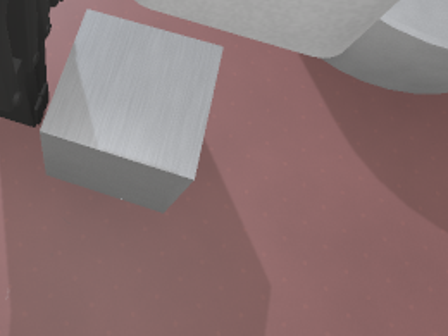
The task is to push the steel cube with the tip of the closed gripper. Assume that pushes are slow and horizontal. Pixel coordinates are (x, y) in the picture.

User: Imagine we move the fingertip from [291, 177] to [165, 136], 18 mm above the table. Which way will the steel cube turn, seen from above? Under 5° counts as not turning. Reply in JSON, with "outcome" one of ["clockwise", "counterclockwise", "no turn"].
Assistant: {"outcome": "no turn"}
